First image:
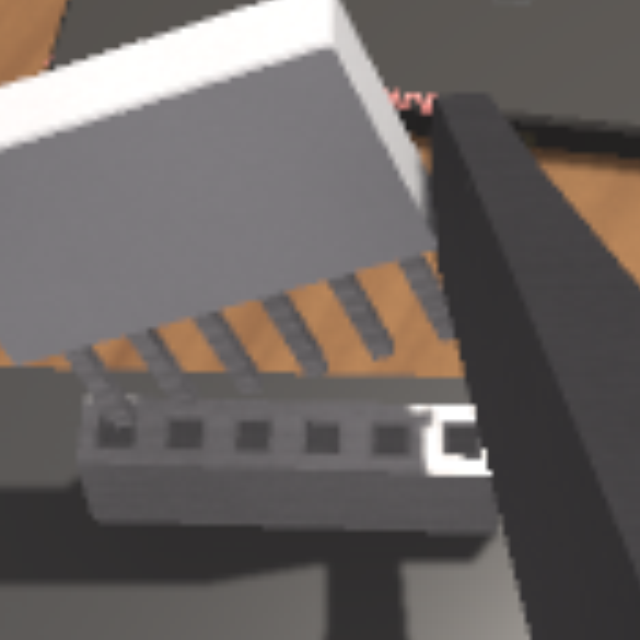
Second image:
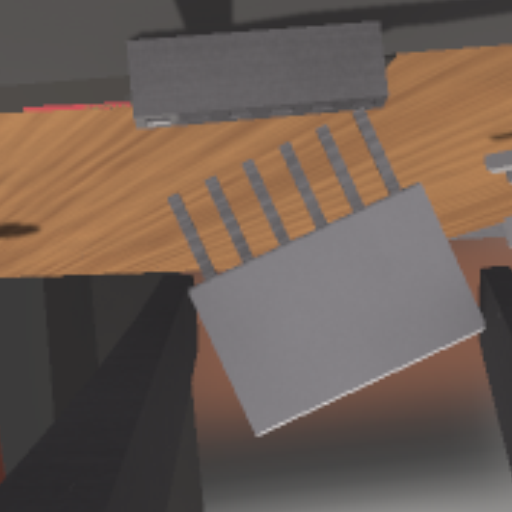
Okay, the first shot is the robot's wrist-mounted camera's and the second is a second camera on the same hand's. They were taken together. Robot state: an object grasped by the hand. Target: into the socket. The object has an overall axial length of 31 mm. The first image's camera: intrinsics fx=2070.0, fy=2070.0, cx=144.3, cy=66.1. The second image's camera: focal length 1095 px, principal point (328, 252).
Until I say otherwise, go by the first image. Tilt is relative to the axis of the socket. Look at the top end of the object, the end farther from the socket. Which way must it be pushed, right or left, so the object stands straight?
Right
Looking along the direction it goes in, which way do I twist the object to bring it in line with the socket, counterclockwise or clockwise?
Twist it 6° clockwise.
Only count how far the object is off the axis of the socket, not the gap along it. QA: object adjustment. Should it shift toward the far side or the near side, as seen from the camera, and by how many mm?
Near side, 2.3 mm
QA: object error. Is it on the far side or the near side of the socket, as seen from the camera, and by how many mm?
Far side, 2.3 mm
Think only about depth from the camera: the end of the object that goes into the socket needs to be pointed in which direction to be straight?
Away from the camera
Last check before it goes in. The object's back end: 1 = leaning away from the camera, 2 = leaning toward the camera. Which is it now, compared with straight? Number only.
1
